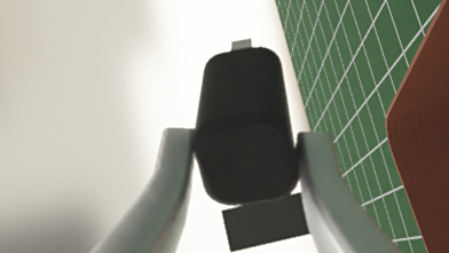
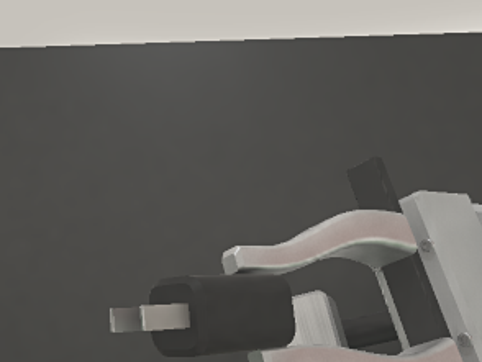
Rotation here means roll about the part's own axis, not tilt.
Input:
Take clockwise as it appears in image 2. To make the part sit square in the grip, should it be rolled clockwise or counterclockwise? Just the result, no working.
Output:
Counterclockwise
